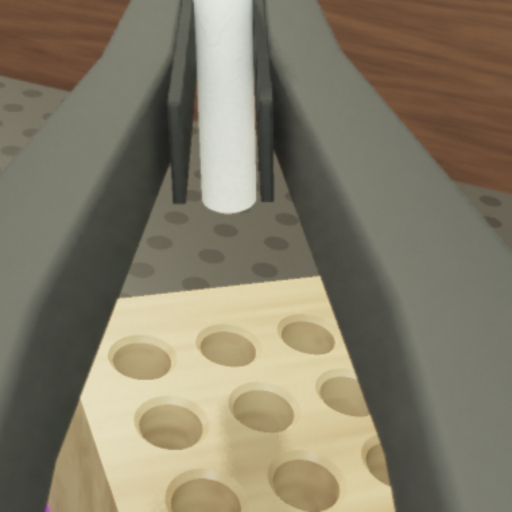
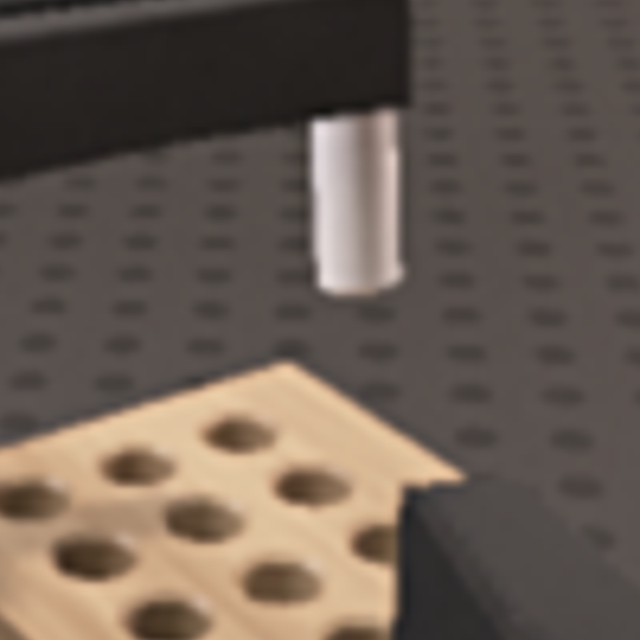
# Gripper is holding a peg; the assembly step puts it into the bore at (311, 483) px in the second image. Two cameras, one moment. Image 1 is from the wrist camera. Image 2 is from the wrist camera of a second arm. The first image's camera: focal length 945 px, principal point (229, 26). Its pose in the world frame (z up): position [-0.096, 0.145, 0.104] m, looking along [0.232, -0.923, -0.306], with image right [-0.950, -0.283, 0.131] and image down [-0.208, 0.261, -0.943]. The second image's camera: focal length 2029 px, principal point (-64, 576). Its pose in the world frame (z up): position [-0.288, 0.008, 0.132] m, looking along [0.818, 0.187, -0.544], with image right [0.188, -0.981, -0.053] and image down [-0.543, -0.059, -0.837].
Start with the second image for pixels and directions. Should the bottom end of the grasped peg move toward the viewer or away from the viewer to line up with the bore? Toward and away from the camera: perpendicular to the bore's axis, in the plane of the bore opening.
toward
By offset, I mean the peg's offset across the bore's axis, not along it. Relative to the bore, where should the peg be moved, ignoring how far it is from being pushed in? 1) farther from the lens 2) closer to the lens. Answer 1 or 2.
2
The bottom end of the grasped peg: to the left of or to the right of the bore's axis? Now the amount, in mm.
4.1 mm right
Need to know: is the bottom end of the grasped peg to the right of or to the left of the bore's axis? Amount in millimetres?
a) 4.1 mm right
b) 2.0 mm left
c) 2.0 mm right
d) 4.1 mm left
a
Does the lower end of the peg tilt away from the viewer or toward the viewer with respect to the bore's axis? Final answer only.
toward
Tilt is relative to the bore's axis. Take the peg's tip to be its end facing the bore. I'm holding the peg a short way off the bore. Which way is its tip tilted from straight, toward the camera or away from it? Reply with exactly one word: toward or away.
toward
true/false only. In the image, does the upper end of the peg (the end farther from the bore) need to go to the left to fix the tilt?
false
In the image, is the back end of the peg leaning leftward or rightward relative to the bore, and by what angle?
Leftward, 5.5°
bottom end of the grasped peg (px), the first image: (229, 200)
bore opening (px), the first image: (228, 344)
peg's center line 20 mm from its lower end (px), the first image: (225, 92)
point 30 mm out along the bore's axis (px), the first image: (253, 188)
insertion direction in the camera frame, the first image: [-0.13, 0.94, 0.31]
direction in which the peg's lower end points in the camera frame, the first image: [0.03, 0.93, 0.36]
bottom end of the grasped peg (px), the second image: (359, 284)
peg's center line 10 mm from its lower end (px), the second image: (355, 200)
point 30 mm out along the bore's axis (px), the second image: (324, 256)
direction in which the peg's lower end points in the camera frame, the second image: [0.12, 0.91, 0.41]
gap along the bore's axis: 24.6 mm
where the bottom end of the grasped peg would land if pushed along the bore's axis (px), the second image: (347, 466)
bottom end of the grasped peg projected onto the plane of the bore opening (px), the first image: (210, 324)
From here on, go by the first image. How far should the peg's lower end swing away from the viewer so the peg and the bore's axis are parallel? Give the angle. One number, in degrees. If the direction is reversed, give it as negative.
-3.8
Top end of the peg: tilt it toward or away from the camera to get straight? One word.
away
